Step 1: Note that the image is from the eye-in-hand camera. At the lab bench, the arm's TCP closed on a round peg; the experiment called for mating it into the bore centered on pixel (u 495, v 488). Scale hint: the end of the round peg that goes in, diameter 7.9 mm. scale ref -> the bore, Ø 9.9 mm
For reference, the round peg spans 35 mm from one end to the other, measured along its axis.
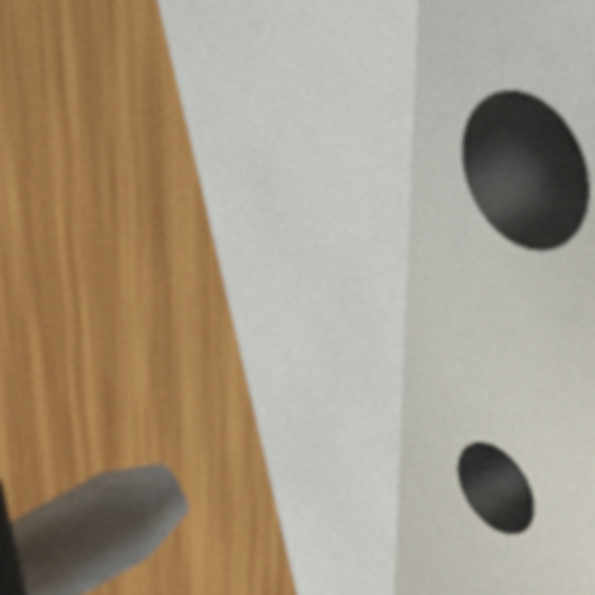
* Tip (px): (175, 487)
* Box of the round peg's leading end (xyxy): [161, 462, 189, 511]
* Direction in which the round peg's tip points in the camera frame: [0.87, -0.48, 0.08]
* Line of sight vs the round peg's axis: 80°
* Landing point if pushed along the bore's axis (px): (500, 311)
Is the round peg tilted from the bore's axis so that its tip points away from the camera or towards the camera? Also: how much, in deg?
Towards, 17°
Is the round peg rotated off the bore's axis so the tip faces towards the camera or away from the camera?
Towards
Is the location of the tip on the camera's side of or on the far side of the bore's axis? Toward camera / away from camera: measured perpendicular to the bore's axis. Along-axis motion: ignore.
Camera's side
